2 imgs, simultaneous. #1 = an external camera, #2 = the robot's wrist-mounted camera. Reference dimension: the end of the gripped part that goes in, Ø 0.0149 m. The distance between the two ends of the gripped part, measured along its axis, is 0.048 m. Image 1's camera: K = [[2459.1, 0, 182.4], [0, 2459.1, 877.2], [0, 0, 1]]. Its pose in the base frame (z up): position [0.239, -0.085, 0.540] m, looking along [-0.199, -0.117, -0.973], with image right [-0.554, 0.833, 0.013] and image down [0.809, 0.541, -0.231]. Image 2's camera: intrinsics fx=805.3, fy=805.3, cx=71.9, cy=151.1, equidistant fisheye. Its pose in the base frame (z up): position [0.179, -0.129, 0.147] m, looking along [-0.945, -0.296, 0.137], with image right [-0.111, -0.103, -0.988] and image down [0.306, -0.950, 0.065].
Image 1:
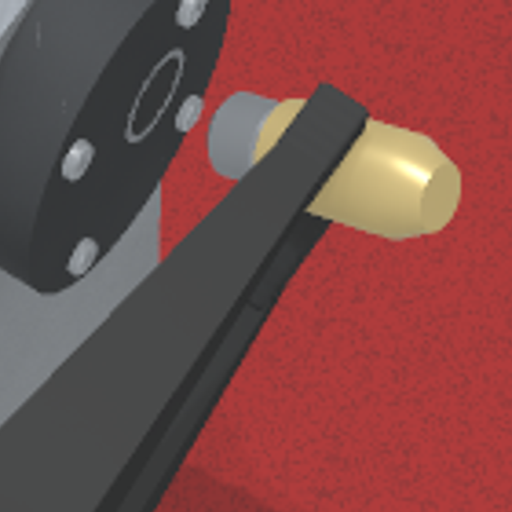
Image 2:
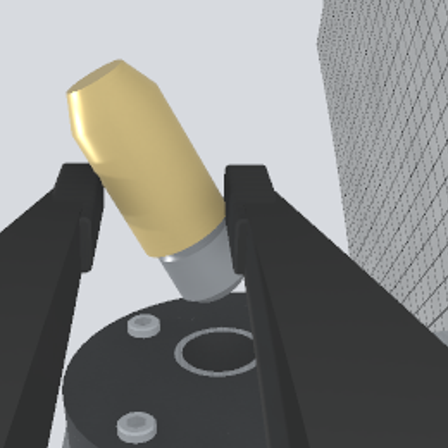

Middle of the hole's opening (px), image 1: x=155, y=96
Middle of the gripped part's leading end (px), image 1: x=225, y=131
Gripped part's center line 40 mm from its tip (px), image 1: x=404, y=186
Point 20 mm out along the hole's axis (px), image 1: x=248, y=152
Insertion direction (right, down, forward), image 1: [-0.83, -0.54, 0.12]
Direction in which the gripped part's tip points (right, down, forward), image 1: [-0.75, -0.40, 0.53]
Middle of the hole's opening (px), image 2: x=220, y=351
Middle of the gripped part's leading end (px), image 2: x=219, y=285
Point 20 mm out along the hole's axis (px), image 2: x=217, y=262
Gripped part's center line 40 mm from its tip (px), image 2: x=116, y=112
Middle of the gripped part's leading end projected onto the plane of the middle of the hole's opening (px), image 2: x=221, y=347
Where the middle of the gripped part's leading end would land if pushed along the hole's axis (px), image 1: x=159, y=91

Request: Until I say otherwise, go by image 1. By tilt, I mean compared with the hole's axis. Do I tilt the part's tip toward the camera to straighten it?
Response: Yes.

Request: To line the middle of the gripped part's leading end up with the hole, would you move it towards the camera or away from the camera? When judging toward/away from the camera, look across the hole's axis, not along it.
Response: Towards

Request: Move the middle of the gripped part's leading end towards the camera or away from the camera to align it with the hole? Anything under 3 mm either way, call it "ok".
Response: ok

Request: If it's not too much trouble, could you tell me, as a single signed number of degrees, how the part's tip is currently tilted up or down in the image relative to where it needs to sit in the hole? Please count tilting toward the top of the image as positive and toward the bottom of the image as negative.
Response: -10.7°

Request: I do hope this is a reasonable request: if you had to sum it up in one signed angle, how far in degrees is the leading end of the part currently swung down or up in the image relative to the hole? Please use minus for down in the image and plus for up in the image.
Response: -10.7°

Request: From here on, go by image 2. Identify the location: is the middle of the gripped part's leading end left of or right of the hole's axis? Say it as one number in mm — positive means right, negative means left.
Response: 0
